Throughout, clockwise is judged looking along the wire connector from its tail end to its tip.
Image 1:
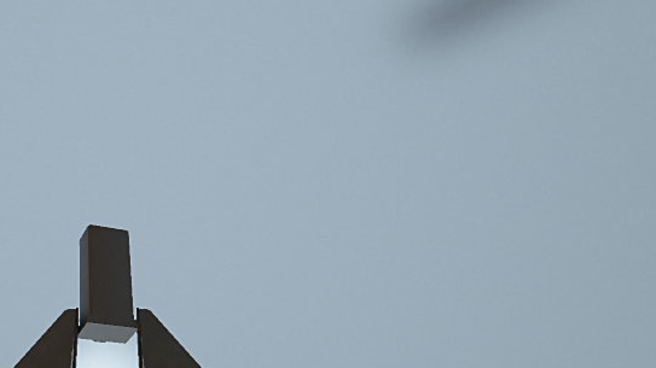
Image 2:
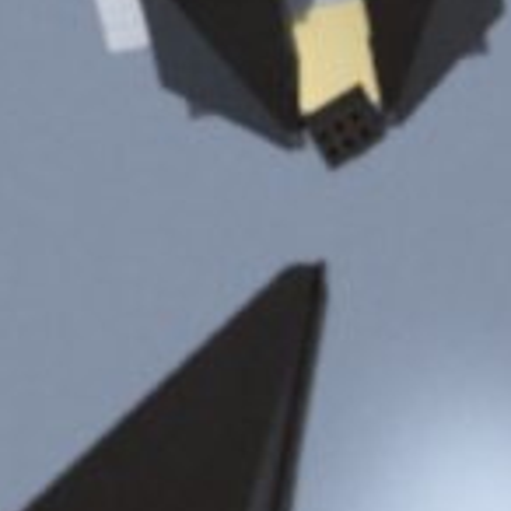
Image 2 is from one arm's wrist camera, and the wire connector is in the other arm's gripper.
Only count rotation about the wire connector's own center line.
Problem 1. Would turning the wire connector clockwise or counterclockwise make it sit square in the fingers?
counterclockwise

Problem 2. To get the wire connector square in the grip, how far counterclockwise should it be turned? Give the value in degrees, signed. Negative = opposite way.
19
